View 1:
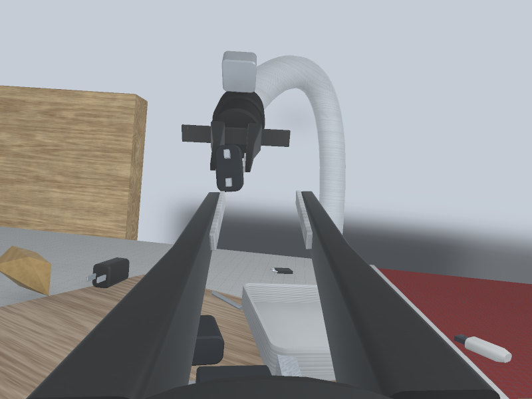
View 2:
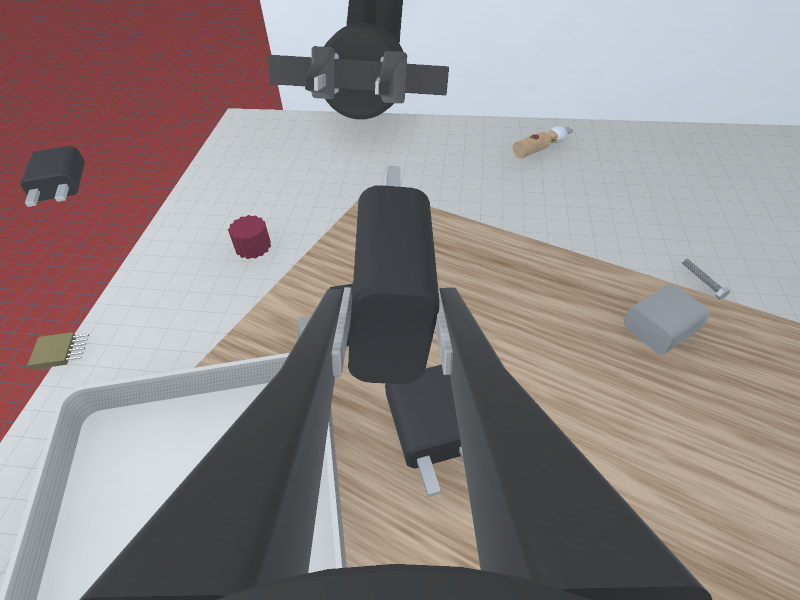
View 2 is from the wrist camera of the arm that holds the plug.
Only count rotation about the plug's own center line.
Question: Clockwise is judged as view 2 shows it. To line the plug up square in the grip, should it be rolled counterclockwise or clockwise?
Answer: counterclockwise

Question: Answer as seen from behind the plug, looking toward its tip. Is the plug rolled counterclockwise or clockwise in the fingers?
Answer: clockwise
